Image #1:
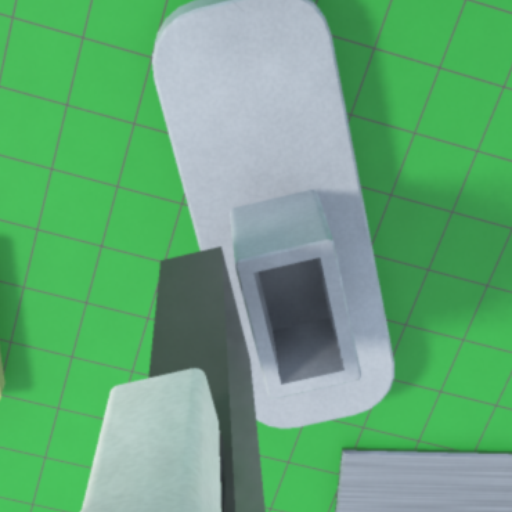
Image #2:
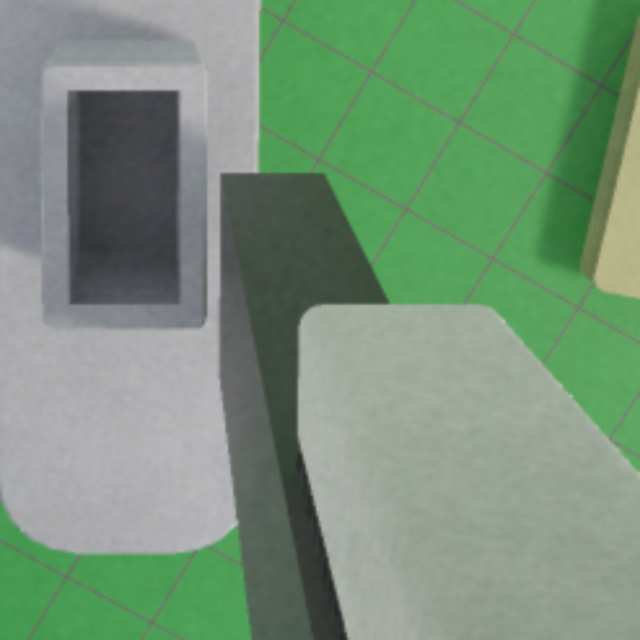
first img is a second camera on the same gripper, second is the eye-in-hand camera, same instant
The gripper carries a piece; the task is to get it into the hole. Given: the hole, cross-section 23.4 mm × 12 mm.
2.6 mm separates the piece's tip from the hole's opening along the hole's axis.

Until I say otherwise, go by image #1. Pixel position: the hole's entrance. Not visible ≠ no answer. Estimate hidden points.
(300, 322)
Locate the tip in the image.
(206, 311)
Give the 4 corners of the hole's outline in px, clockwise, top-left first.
(253, 272), (320, 257), (344, 370), (281, 384)
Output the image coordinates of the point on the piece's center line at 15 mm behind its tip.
(206, 346)
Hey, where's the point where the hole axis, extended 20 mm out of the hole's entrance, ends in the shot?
(311, 377)
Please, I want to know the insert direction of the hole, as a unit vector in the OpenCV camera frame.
[-0.03, -0.44, 0.90]
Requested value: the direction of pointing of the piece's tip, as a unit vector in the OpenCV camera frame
[-0.01, -0.39, 0.92]
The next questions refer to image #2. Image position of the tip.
(271, 274)
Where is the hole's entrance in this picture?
(124, 198)
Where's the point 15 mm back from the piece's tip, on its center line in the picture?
(284, 325)
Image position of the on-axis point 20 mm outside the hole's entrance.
(119, 243)
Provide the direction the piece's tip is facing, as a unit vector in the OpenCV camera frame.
[0.00, -0.19, 0.98]
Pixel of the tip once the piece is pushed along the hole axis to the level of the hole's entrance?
(269, 268)
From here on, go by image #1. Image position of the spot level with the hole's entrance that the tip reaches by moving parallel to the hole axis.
(206, 304)
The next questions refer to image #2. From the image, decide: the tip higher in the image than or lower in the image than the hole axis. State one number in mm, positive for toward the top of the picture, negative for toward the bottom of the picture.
-7.7
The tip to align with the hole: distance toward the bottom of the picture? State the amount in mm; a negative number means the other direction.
-7.7
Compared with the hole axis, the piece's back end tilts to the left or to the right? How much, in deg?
0°
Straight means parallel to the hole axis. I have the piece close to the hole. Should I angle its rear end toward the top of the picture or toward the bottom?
Top
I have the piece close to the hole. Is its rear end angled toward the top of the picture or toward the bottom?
Bottom
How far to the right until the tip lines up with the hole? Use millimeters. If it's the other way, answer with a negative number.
-15.6
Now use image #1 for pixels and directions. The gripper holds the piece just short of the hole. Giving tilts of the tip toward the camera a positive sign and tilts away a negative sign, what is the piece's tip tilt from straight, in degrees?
-3°
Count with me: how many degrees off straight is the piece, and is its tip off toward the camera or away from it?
3 degrees, away from the camera.
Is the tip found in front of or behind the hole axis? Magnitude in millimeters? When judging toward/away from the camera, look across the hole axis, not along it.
6.0 mm in front
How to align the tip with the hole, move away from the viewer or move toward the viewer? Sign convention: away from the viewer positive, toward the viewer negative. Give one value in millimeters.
6.0
